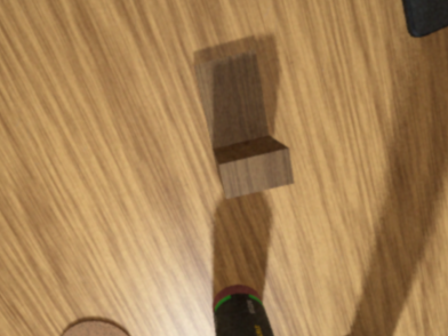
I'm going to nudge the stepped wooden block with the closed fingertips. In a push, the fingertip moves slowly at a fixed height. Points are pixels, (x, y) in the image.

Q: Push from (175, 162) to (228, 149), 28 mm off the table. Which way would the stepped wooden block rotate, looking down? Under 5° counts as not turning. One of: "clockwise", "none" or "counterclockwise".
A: none
